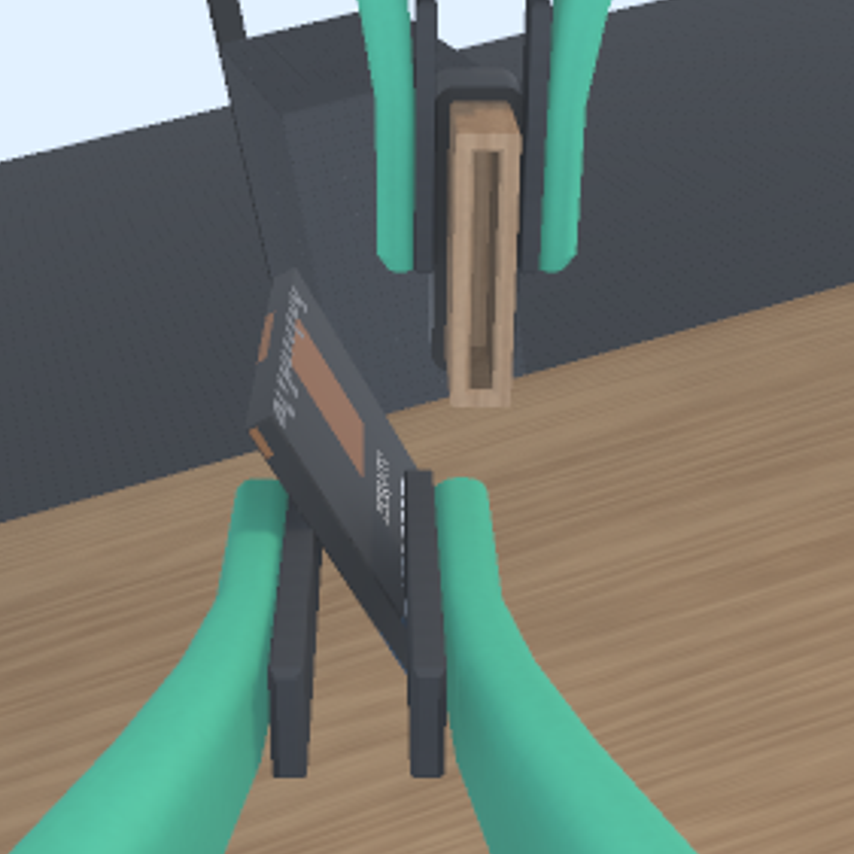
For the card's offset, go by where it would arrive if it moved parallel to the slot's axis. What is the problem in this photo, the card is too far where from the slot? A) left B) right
A

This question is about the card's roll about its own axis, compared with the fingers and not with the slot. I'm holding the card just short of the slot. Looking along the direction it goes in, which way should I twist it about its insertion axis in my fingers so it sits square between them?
Clockwise

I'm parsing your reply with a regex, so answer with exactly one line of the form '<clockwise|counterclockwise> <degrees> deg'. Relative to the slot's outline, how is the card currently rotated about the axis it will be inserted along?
counterclockwise 29 deg

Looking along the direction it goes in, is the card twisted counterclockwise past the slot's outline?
Yes.

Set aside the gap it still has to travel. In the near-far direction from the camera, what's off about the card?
It's too far from the camera.
